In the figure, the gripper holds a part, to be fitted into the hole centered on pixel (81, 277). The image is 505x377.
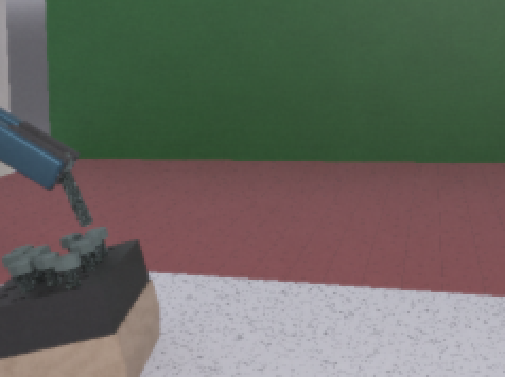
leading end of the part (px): x=87, y=223
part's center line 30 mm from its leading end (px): x=64, y=175
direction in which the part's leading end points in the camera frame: [0.38, 0.87, 0.31]
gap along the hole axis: 28 mm
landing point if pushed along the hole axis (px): x=101, y=273
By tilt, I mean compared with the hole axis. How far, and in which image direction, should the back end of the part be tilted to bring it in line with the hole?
8.7° to the right
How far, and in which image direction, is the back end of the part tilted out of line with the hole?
8.7° to the left
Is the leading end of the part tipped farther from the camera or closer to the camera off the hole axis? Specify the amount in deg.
Can't tell exactly from this view: somewhere between 4.0° closer and 30.0° farther. I'd look again from closer, or from another side.
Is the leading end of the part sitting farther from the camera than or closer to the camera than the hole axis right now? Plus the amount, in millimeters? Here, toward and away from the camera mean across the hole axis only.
Hard to tell from this view: probably between 26 mm closer and 1 mm farther. I'd look again from closer, or from another side.
